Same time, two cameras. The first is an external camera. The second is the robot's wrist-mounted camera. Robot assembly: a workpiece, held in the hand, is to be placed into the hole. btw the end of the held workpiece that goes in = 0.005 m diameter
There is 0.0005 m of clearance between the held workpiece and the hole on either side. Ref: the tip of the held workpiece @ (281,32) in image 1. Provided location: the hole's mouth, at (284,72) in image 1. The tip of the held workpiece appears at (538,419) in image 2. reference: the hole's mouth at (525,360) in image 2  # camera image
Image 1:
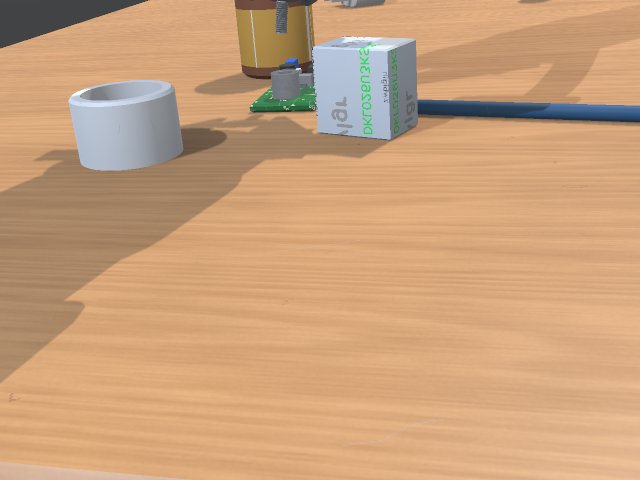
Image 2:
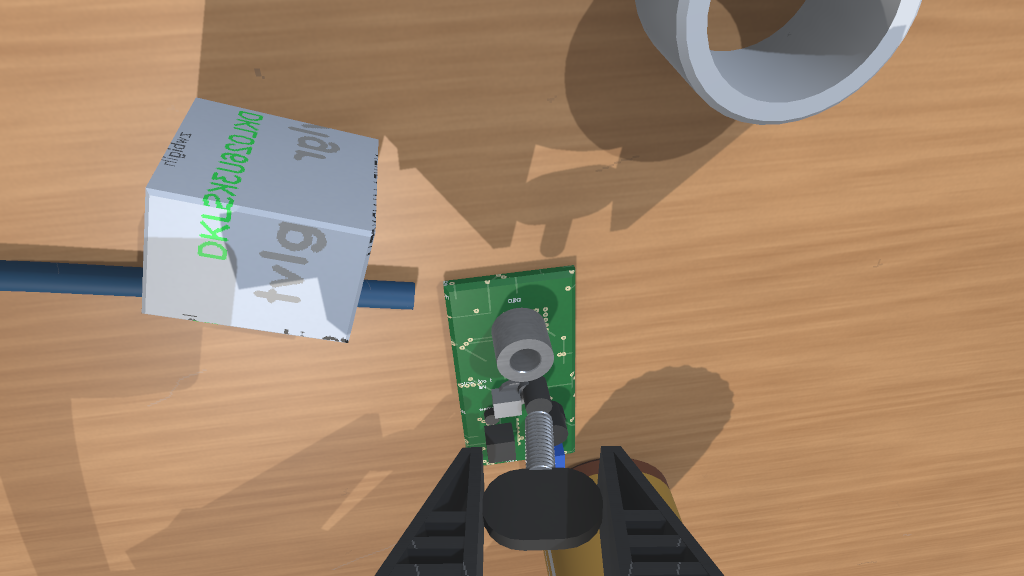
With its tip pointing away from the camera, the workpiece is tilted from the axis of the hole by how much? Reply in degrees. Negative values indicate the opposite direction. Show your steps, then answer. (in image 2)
If it were straight, the workpiece would be seen about 49° from end-on
It's seen about 47° from end-on
Its rear end leans 49 - 47 = 2° towards the camera, so its tip points away from the camera
=> 2
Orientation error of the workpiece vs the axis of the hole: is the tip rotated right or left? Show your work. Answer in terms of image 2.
Tip at (538,419)
20 mm back along its center line: (542,516)
If it were straight, that would be at (559,515)
The difference has a component of 16.7 px left
At about 6.44 px/mm, that's 16.7 / 6.44 = 2.6 mm
Its rear end leans asin(2.6 / 20) = 7° that way, so its tip points right
=> right
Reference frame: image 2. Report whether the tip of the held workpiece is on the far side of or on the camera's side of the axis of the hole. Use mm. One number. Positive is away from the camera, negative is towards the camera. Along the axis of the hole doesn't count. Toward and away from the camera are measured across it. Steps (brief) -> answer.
Image 2: tip at (538,419), hole at (525,360)
Image 1: tip at (281,32), hole at (284,72)
Let g be the gap along the axis, d the offset away from image 2's camera, and s the offset to the right in image 2
s ≈ 0.0 mm
In image 2 it looks 10.6 mm out along the axis: 0.69 g + 0.72 d = 10.6
In image 1 it looks 15.2 mm out along the axis: 0.98 g + 0.19 d + 0.03 s = 15.2
Solving: g = 15.5 mm, d = -0.2 mm
=> -0.2
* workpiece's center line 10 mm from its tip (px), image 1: (282,6)
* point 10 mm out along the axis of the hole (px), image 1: (282,46)
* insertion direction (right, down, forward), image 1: [0.07, 0.92, 0.39]
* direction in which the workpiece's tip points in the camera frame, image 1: [-0.06, 0.90, 0.43]
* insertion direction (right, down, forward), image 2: [-0.14, -0.60, 0.79]
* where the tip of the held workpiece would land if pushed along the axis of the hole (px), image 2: (525,360)
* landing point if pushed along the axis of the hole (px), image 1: (284,72)
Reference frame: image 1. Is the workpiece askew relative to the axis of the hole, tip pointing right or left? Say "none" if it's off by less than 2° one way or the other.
left
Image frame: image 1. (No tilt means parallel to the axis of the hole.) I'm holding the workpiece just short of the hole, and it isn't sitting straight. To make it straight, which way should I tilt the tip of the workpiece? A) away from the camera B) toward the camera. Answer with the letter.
B
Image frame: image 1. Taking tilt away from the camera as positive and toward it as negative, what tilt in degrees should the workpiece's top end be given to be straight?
+3°
